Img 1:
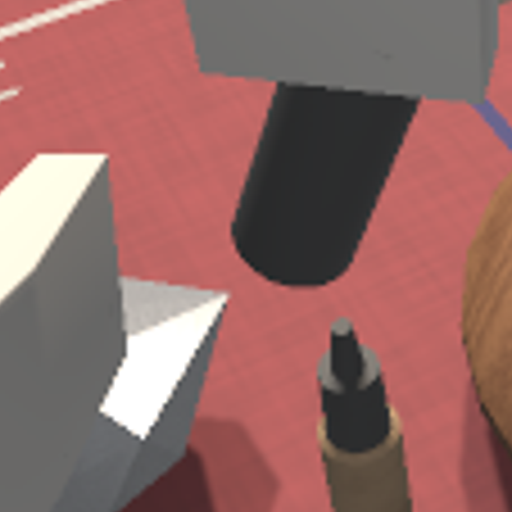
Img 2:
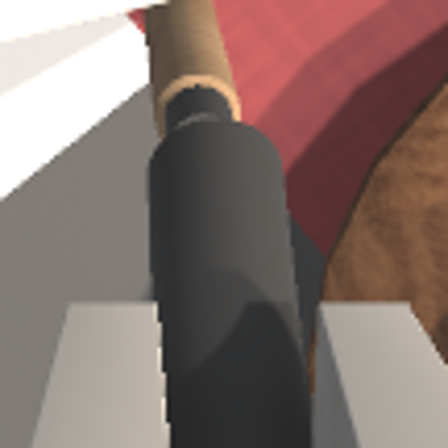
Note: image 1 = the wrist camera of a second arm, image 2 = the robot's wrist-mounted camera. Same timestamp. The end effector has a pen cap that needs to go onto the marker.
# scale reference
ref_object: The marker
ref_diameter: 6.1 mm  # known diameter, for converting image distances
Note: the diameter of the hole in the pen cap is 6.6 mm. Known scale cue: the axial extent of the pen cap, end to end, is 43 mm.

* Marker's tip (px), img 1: (341, 326)
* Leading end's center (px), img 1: (293, 238)
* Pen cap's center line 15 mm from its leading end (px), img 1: (338, 117)
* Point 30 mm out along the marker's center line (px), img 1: (295, 59)
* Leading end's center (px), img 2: (214, 170)
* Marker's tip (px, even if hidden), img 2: (206, 165)
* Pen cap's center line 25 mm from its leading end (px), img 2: (231, 404)
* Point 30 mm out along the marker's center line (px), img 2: (230, 295)
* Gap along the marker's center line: 10.6 mm
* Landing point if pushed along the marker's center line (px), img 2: (207, 132)
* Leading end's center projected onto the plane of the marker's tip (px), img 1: (309, 323)
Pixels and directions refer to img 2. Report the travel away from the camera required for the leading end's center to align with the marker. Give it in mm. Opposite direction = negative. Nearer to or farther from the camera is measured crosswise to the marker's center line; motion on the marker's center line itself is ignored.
2.7
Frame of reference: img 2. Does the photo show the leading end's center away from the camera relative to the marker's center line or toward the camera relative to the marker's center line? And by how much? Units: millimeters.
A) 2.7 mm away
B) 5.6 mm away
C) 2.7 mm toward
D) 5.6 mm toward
C
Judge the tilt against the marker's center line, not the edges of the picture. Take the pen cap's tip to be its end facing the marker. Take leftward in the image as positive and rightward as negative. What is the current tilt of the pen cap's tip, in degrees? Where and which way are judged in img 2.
-4°
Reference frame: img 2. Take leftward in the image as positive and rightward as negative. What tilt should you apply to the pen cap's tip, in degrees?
4°
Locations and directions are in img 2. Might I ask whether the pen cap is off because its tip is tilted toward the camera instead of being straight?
Yes
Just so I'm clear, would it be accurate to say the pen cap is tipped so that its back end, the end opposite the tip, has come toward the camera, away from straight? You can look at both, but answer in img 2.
No
